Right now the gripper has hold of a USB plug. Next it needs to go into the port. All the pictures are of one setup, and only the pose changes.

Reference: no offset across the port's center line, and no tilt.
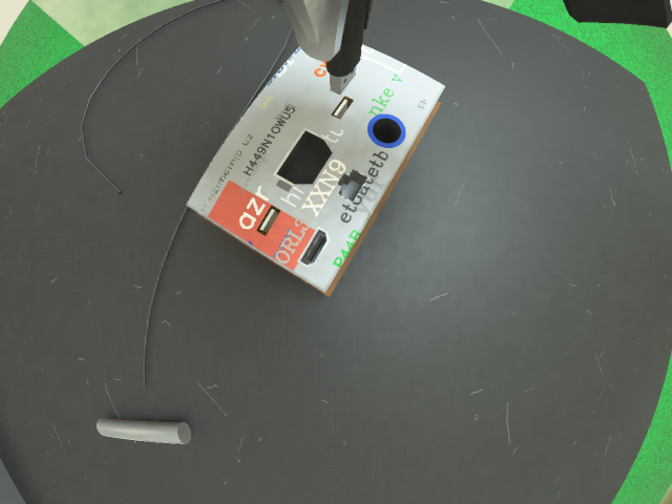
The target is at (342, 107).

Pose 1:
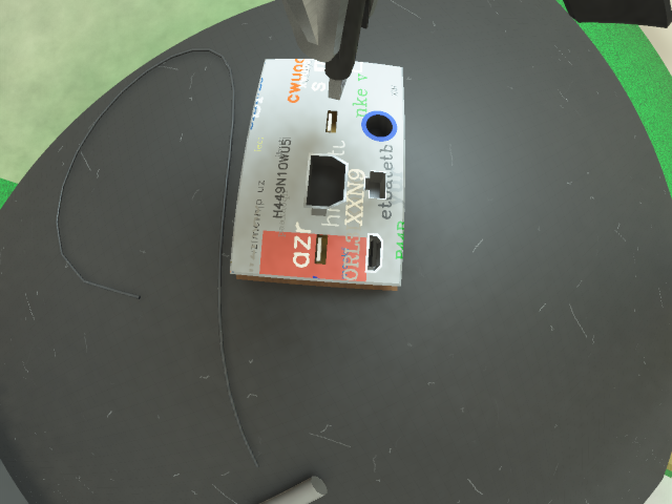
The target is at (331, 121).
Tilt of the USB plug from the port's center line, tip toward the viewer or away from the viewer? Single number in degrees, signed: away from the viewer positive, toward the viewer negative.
-3
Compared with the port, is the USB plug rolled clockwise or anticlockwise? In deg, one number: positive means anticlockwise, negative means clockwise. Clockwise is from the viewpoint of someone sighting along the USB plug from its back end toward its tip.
-11
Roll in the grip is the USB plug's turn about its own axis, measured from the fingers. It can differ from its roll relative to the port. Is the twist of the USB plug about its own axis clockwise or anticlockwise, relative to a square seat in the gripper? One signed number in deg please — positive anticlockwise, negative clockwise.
+16
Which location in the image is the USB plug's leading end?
(337, 87)
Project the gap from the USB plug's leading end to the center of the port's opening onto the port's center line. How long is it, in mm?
26.7 mm

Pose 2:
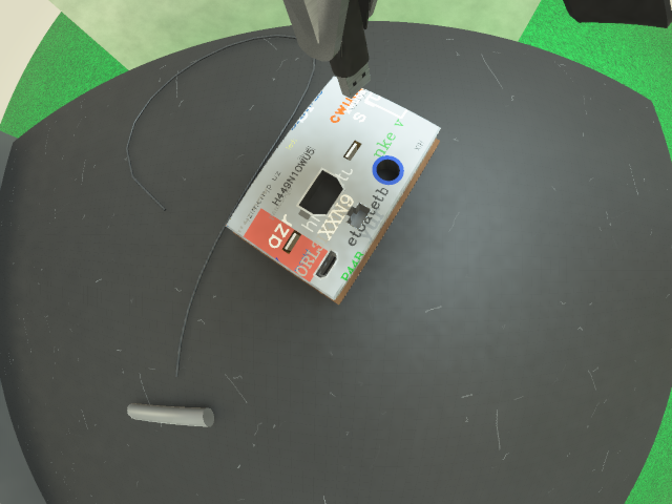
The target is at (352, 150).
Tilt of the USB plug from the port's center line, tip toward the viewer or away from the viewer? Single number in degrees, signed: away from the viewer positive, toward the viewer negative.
-4
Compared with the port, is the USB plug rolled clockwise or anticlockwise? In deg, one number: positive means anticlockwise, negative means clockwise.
-7
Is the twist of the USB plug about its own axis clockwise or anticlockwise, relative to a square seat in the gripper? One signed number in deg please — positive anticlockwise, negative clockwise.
-9
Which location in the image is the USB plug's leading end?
(356, 87)
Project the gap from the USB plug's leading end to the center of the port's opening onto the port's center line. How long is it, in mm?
53.5 mm

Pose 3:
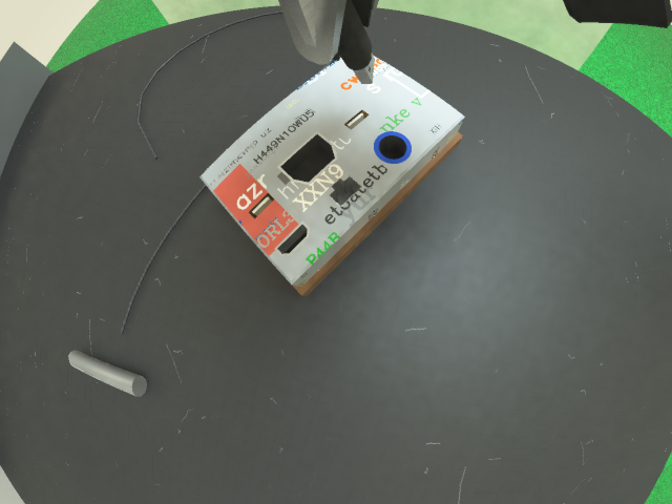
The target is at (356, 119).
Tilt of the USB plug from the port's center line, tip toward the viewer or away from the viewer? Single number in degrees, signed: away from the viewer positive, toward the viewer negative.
+13
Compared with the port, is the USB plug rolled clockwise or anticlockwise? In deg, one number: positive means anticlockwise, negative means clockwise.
+36
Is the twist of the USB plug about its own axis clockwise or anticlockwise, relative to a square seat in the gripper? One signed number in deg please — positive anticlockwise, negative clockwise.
+21
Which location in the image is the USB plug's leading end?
(368, 71)
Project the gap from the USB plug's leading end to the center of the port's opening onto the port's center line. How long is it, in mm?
29.7 mm

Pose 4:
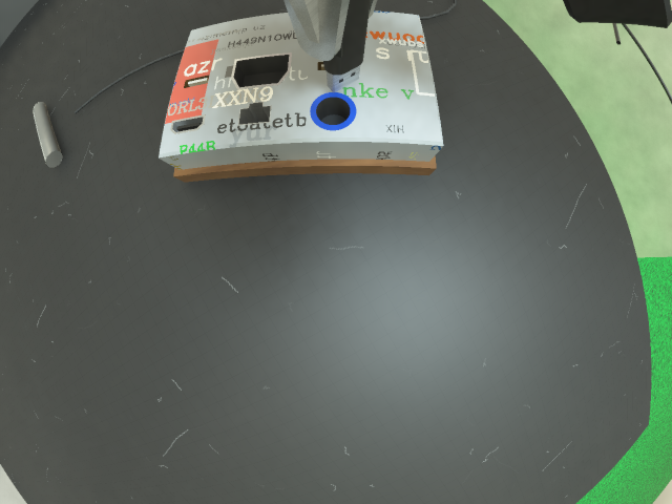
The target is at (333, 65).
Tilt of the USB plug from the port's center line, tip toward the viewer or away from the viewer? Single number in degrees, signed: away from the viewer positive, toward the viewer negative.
0
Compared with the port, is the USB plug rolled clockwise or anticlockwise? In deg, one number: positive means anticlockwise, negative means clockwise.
+36
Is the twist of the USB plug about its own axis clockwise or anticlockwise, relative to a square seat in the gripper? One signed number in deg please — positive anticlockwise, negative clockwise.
-23
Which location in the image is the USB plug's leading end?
(343, 82)
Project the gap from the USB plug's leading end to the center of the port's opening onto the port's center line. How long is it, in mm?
1.1 mm

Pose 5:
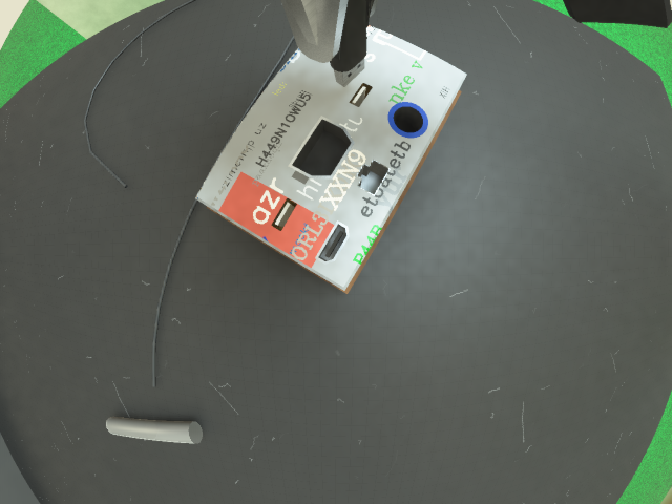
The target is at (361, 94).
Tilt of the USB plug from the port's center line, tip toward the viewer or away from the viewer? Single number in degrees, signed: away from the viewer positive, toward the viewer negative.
+4
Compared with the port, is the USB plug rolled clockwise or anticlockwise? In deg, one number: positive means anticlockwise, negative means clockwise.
-12
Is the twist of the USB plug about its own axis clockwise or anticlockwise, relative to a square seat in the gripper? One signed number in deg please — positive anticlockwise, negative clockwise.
-12
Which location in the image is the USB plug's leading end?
(350, 74)
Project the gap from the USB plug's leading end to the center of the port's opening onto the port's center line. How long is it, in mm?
10.8 mm
